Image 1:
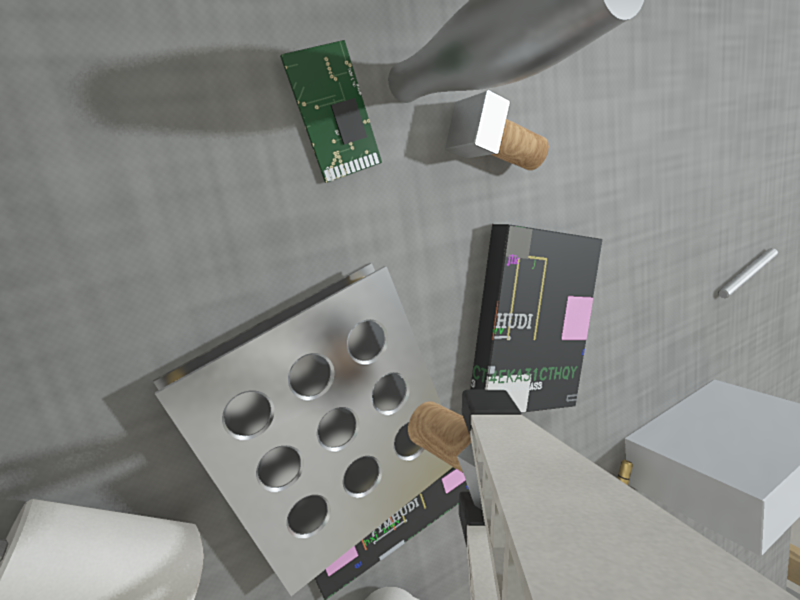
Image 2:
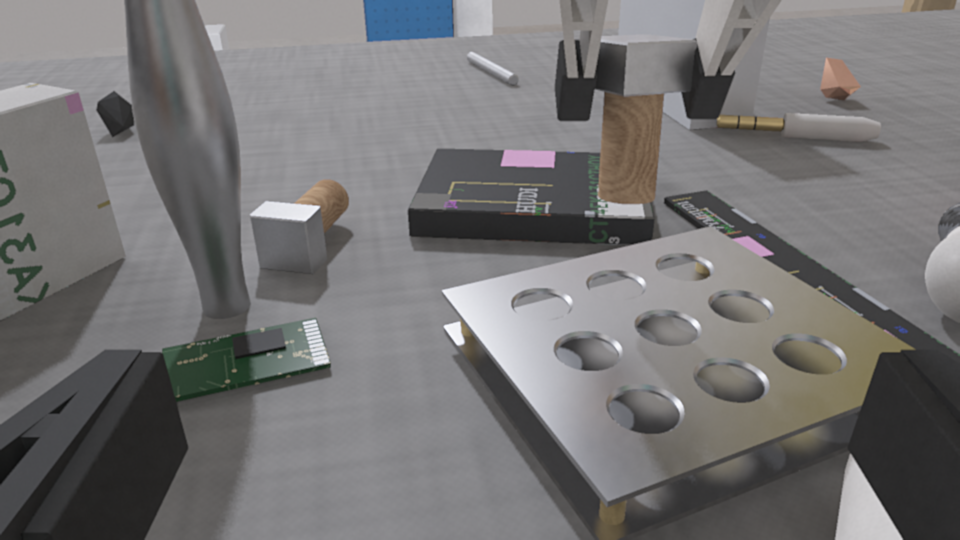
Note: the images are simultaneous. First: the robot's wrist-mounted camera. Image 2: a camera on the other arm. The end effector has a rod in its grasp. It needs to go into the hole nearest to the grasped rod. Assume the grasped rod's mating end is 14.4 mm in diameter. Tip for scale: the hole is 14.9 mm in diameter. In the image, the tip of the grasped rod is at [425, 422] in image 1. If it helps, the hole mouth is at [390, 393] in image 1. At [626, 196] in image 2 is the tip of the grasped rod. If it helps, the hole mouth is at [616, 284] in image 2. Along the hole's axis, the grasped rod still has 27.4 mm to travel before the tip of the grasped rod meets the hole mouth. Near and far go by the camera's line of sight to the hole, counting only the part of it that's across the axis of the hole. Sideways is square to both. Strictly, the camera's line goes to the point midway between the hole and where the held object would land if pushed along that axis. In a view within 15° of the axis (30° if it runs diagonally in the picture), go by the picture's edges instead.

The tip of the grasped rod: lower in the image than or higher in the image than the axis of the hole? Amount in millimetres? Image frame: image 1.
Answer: lower, 1.5 mm
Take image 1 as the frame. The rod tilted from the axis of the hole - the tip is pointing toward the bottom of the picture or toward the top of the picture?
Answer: down
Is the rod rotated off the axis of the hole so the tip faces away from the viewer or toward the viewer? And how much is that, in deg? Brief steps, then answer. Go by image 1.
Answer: If it were straight, the rod would be seen about 41° from end-on
It's seen about 47° from end-on
Its back end leans 47 - 41 = 6° away from the viewer, so its tip points toward the viewer
So: toward, 6°
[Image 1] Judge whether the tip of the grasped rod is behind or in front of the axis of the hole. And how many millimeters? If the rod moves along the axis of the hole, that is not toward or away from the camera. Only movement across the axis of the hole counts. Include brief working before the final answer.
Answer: Image 1: tip at [425, 422], hole at [390, 393]
Image 2: tip at [626, 196], hole at [616, 284]
Let g be the gap along the axis, d the offset away from image 1's camera, and s the offset downward in image 1
s ≈ 1.5 mm
In image 1 it looks 14.5 mm out along the axis: 0.58 g + 0.82 d - 0.01 s = 14.5
In image 2 it looks 22.6 mm out along the axis: 0.86 g + 0.45 d - 0.23 s = 22.6
Solving: g = 27.7 mm, d = -1.9 mm
So: in front, 1.9 mm
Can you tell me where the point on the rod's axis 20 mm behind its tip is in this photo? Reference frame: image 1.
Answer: [470, 447]
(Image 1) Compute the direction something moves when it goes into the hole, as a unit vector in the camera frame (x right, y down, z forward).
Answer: [-0.49, -0.16, 0.86]
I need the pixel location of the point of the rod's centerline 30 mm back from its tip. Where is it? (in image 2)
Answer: [635, 76]
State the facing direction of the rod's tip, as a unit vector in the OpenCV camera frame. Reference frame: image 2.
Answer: [0.00, 0.93, 0.37]
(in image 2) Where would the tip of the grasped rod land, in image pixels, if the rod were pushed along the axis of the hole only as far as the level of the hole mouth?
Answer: [617, 288]
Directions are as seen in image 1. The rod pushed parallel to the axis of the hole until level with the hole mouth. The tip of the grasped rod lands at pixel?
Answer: [385, 394]
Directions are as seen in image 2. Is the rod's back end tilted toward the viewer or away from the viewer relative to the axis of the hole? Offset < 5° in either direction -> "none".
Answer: away
